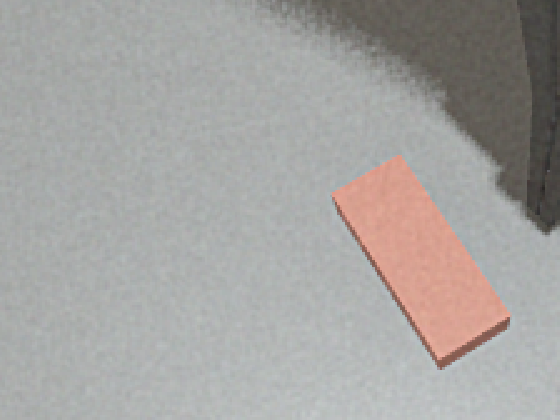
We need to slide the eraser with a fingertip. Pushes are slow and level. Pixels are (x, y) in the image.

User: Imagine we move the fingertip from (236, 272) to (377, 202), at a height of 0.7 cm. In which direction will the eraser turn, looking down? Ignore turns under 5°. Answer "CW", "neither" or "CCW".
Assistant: CW
